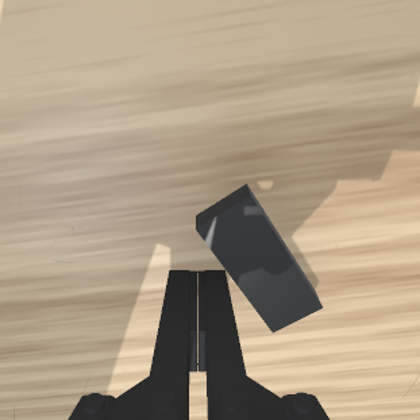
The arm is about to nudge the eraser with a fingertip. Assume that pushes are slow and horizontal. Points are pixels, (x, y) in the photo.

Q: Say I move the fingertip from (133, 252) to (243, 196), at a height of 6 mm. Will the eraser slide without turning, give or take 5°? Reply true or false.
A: false

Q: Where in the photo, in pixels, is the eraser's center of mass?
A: (260, 262)

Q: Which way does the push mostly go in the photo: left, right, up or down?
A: right
